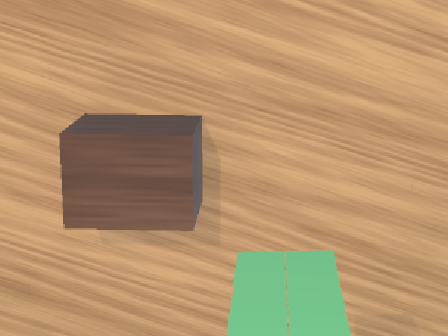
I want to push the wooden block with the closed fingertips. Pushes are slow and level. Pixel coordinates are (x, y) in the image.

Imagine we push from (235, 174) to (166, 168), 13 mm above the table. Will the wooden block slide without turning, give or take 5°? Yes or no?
Yes
